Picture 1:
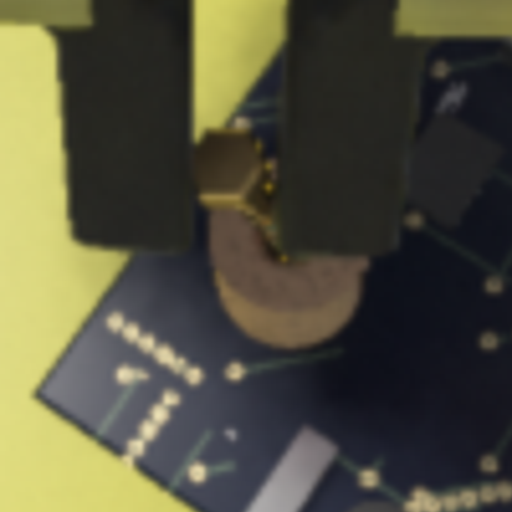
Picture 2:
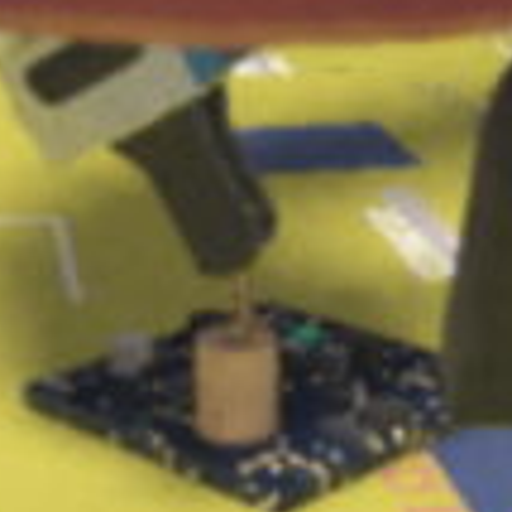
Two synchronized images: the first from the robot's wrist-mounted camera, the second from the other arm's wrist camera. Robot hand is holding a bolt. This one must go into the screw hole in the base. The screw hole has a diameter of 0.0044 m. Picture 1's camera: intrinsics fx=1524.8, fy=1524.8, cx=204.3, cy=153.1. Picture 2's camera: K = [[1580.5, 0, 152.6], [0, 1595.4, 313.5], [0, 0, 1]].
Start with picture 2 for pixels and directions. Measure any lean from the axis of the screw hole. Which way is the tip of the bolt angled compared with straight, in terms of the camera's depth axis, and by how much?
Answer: Away from the camera, 13°
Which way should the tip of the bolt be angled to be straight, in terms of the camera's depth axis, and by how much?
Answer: Toward the camera, 13°
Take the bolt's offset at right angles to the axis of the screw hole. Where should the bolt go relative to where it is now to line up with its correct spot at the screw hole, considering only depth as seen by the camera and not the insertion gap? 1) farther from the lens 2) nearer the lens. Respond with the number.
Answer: 2
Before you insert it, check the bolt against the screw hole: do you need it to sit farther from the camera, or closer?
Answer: Closer
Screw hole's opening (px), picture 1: [289, 233]
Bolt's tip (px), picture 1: [301, 246]
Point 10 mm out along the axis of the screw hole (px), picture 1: [288, 198]
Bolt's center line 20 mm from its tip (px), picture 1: [230, 170]
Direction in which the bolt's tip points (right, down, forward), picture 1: [0.28, 0.29, 0.91]
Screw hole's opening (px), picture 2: [236, 338]
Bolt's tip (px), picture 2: [244, 333]
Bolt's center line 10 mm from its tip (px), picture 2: [240, 278]
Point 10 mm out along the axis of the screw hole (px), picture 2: [235, 276]
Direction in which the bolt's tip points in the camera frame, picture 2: [0.08, 0.84, 0.53]
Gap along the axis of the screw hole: 0.4 mm
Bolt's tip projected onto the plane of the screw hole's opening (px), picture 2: [244, 336]
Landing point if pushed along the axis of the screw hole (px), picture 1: [301, 247]
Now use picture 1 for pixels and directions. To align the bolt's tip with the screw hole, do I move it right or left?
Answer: Left
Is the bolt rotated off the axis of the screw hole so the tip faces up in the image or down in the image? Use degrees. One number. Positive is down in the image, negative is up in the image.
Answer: 1
